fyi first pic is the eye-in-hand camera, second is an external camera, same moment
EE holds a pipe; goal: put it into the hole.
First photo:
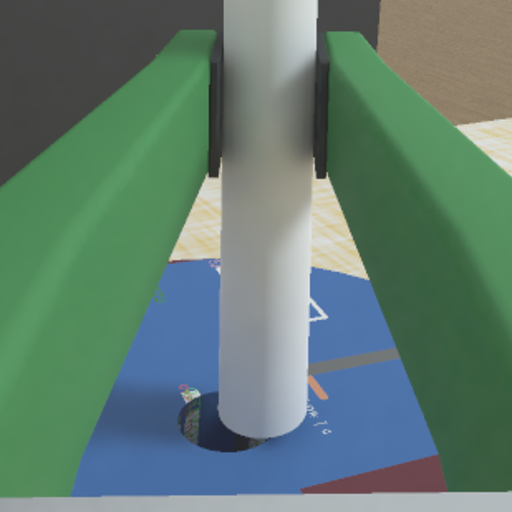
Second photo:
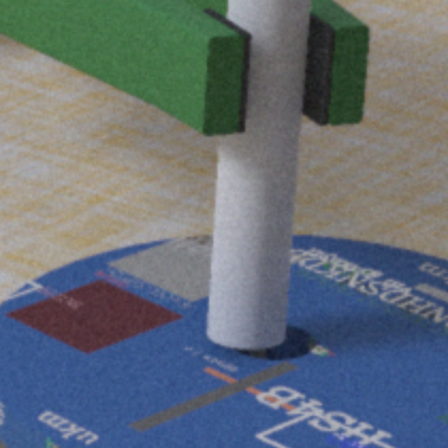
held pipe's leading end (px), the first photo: (262, 407)
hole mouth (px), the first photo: (227, 419)
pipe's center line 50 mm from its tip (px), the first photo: (268, 109)
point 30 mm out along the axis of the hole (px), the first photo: (239, 239)
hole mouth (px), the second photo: (272, 341)
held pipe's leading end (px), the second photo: (245, 335)
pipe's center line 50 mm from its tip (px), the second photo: (264, 74)
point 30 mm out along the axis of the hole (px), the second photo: (280, 192)
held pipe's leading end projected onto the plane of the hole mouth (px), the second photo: (245, 345)
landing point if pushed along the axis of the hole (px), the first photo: (261, 421)

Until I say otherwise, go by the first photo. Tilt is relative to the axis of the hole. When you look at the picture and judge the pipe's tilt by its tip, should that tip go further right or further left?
The tip should go further left.

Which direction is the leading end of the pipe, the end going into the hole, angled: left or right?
right

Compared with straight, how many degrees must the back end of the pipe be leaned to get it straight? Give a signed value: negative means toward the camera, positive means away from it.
+3.2°

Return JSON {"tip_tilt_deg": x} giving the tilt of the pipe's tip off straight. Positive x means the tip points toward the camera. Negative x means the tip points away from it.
{"tip_tilt_deg": -3.2}

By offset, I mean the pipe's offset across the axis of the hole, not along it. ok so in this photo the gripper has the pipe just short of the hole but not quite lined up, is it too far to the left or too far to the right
too far to the right

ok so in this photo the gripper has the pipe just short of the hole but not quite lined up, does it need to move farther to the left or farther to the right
farther to the left
